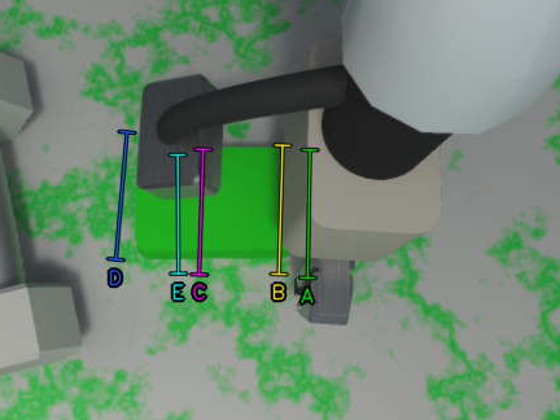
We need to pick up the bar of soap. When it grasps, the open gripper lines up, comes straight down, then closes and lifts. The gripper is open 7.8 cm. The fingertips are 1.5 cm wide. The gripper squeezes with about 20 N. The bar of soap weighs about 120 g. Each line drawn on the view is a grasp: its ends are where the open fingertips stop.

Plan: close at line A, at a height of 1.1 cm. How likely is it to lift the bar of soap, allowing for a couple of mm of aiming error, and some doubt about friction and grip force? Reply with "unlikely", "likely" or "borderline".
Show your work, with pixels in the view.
Open fingertips: (307, 277) and (310, 149)
Way in: clear.
The fingers overlap it by 1.6 cm from their tips.
They only catch its edge, so the first finger pushes it aside.
Answer: unlikely
